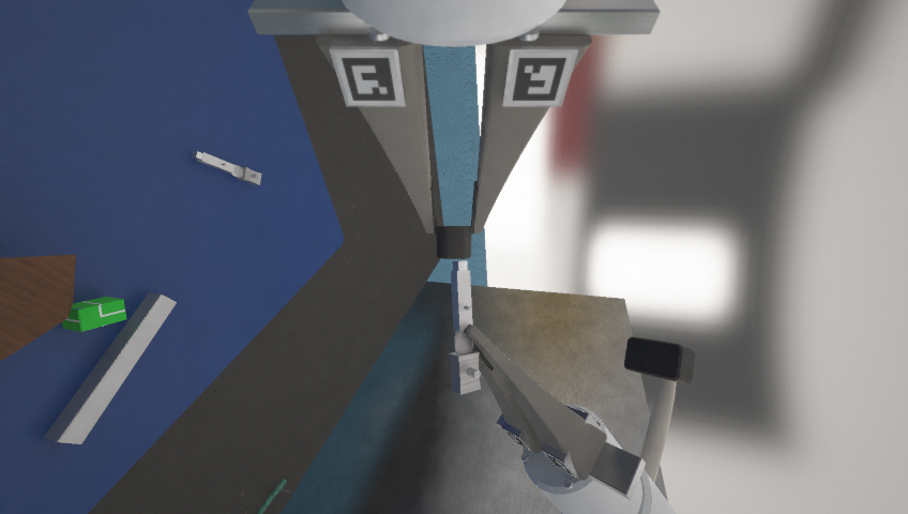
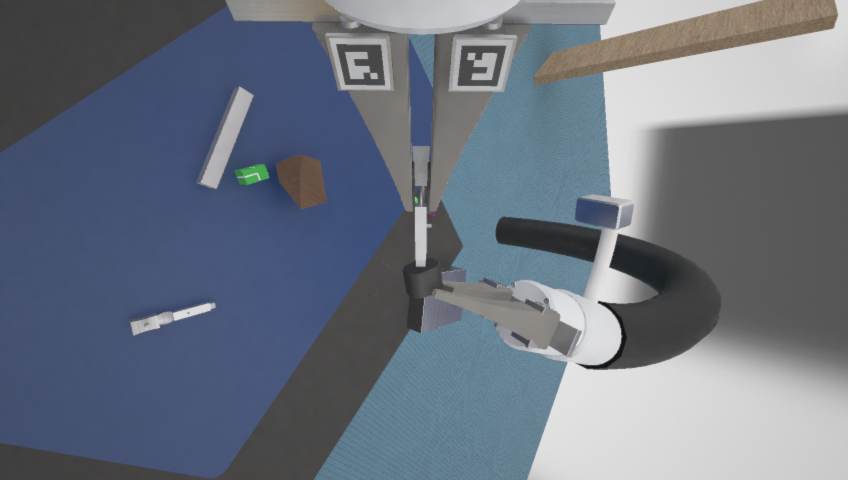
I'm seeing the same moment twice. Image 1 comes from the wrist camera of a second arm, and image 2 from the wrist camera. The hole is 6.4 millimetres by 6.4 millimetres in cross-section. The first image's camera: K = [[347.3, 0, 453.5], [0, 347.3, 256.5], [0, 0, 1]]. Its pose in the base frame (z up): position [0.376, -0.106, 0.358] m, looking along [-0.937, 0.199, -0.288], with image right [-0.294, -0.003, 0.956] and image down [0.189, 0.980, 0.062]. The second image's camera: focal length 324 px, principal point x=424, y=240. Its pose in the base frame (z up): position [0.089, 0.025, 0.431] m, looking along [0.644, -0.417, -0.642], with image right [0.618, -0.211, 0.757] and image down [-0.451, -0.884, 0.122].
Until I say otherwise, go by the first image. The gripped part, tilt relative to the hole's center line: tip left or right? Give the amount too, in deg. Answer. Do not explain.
Left, 3°
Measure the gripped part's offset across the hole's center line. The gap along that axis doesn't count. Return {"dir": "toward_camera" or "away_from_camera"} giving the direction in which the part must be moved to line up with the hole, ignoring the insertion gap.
{"dir": "toward_camera"}
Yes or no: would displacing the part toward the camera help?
Yes
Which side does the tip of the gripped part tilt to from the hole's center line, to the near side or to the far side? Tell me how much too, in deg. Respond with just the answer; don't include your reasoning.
Far side, 7°
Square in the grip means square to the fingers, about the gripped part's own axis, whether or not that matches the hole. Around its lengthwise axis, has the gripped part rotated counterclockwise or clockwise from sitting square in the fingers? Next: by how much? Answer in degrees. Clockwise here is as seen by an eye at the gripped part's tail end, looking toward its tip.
Unclear from this view: probably between 20° clockwise and 9° counterclockwise. I'd look again from closer, or from another side.
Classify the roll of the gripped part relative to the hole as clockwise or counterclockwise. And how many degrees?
Hard to tell from this view: probably between 54° clockwise and 25° clockwise. I'd look again from closer, or from another side.
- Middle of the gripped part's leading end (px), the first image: x=459, y=261
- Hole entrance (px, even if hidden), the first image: x=453, y=256
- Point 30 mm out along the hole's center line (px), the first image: x=453, y=313
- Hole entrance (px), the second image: x=421, y=265
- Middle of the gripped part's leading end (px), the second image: x=420, y=264
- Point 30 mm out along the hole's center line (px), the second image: x=414, y=218
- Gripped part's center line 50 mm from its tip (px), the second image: x=421, y=179
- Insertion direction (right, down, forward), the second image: [0.13, 0.92, 0.38]
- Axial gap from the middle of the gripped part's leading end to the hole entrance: 2.5 mm
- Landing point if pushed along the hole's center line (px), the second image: x=421, y=268
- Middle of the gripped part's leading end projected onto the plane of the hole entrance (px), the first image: x=459, y=256
